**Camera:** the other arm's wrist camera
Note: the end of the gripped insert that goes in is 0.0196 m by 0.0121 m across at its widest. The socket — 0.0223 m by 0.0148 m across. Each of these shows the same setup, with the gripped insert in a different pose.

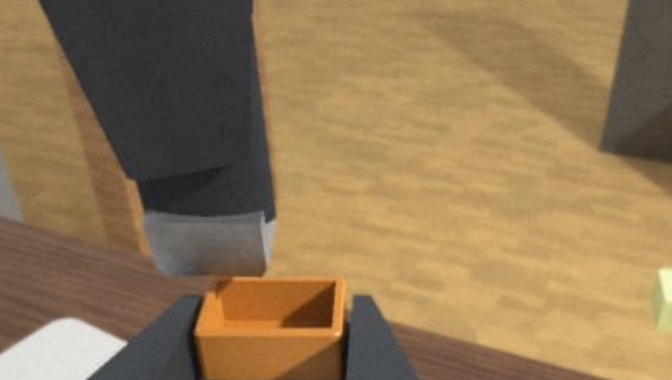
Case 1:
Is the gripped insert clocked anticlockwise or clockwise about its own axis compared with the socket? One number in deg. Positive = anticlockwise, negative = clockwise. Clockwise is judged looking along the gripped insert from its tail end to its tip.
-1

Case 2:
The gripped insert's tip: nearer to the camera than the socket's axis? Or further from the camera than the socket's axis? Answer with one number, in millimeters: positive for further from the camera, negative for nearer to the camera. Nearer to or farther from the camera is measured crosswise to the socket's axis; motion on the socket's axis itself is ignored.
8.2

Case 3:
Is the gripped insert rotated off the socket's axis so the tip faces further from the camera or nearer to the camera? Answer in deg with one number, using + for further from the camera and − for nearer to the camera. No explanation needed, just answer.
9

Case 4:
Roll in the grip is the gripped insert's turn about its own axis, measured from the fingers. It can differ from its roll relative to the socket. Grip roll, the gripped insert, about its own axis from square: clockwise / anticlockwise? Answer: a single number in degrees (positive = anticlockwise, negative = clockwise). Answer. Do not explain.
-19
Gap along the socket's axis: 6.0 mm

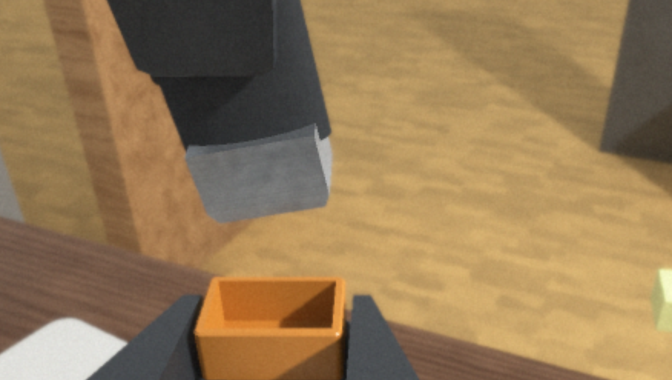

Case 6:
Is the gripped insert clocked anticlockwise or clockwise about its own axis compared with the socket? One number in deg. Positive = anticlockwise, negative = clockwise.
0

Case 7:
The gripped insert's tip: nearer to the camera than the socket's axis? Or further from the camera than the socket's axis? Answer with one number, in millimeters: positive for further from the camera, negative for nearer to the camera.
-0.4

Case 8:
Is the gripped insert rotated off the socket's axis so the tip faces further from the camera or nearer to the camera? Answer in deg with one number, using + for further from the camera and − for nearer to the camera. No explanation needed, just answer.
4
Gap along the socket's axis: 21.3 mm

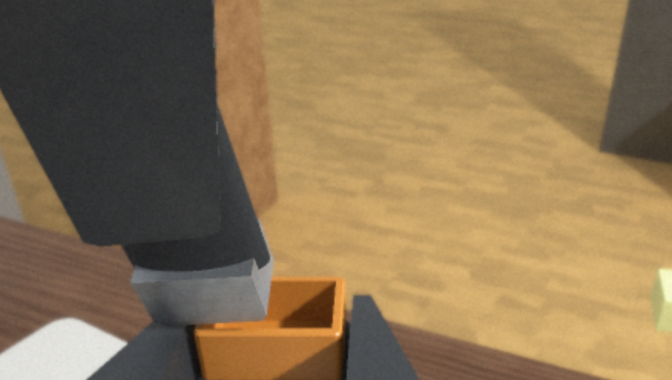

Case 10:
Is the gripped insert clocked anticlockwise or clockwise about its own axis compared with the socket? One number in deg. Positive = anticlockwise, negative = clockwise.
-2

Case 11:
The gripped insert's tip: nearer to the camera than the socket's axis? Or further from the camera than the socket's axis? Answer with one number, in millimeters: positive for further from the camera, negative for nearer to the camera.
-1.5

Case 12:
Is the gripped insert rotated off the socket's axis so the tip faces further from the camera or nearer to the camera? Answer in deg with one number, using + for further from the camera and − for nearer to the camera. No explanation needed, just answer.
15

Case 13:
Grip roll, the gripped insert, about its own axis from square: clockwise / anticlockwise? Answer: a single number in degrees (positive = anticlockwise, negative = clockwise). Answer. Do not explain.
-13
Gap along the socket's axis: 3.4 mm

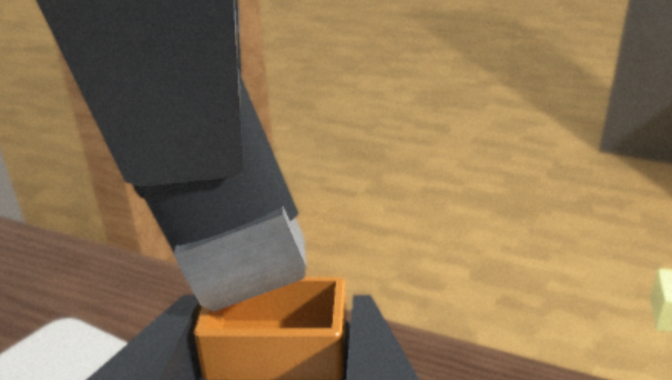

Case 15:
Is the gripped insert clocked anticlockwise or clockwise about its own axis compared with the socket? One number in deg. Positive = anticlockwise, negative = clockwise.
8

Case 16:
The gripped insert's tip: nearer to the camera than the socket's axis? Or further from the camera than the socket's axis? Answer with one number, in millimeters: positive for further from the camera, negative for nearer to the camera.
2.5

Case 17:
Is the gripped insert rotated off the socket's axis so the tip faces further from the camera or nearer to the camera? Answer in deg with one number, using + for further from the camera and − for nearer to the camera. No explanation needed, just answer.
-8

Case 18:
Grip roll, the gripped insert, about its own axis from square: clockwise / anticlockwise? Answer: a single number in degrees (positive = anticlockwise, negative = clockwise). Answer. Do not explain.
1
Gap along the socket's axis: 3.4 mm

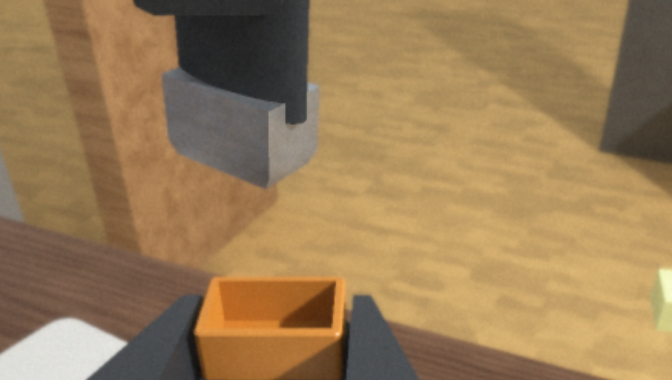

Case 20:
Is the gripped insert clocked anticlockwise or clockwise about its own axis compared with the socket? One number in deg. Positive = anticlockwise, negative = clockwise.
-31

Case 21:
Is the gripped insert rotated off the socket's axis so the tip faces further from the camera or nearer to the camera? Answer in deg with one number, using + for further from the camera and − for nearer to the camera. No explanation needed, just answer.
3
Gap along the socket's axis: 27.9 mm

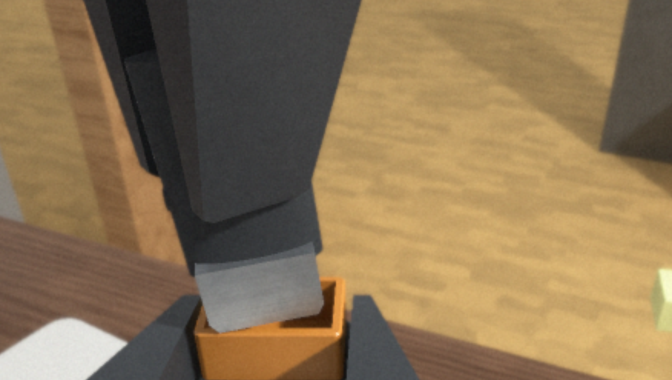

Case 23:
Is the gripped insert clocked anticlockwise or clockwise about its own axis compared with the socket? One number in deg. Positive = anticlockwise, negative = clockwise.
11

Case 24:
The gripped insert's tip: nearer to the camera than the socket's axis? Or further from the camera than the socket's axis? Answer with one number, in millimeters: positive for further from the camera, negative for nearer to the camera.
-2.1

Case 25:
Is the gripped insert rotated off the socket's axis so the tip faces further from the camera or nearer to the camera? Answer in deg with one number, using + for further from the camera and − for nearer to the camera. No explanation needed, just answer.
-1

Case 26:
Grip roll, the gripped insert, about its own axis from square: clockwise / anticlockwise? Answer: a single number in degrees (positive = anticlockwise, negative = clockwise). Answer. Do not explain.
-28
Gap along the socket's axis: 1.1 mm

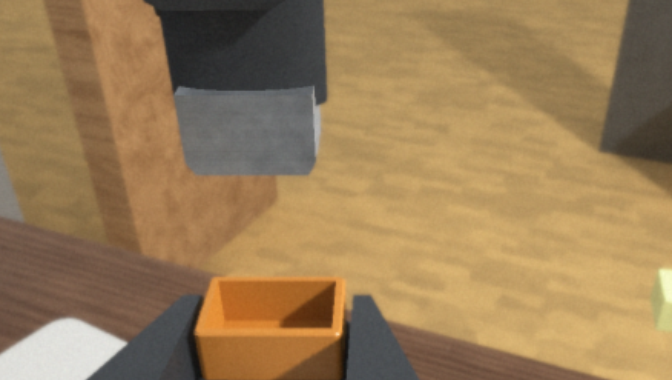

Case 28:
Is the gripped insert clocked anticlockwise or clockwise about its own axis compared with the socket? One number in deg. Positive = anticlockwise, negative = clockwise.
0

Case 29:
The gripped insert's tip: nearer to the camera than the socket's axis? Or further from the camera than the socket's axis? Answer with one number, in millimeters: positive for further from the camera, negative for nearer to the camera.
0.0

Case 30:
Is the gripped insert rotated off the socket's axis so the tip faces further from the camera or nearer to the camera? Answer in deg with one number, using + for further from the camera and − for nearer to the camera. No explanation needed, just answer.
0
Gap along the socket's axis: 27.6 mm

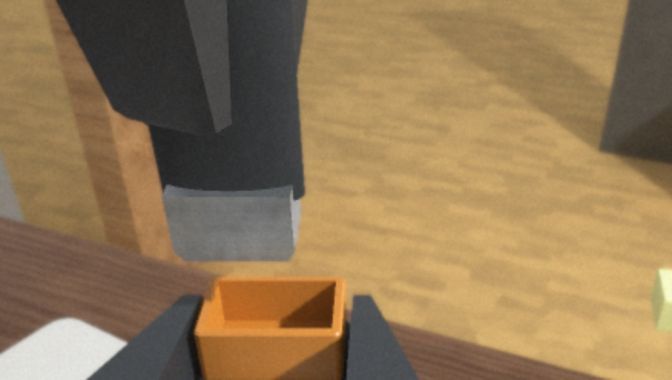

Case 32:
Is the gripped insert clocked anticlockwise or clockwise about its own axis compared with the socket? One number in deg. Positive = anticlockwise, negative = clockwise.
0

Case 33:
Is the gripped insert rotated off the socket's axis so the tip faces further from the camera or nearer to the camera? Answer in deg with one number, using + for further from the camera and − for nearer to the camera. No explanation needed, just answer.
4

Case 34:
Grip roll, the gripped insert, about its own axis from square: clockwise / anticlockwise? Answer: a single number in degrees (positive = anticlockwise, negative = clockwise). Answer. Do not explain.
27
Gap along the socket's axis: 12.9 mm
